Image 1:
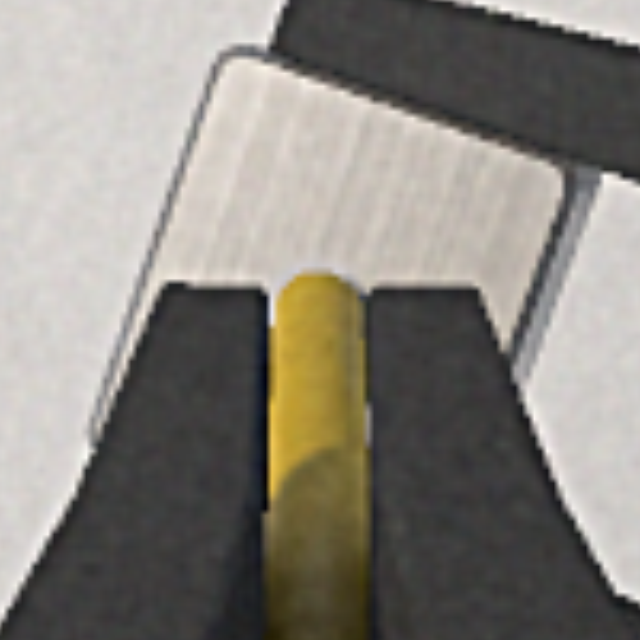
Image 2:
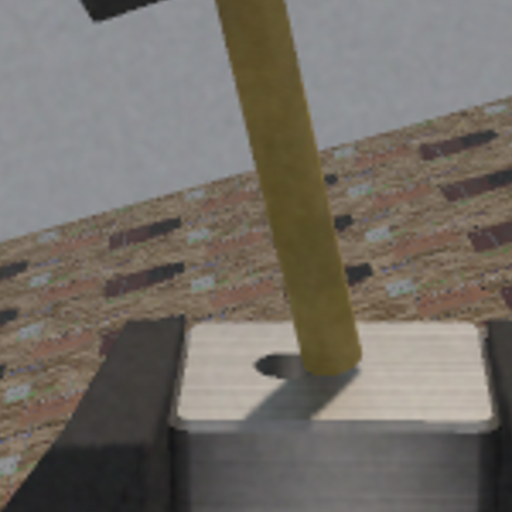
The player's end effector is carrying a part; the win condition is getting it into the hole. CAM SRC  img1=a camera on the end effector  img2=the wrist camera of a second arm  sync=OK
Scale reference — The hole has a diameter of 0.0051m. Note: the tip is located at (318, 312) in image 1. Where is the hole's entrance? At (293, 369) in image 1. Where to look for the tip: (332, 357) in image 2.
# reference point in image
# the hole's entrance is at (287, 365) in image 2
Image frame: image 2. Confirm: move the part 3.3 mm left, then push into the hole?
Not yet. Swing the part's back end 11 deg right and 13 deg to the far side, pivoting on its tip. Then make that move, and guide it straight in.
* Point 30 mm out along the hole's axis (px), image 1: (183, 431)
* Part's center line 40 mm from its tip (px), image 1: (316, 625)
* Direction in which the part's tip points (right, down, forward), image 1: [0.11, -0.30, 0.95]
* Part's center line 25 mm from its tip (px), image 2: (263, 59)
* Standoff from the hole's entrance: 0.7 mm
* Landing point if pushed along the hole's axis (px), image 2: (332, 366)
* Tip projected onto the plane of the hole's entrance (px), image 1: (320, 311)
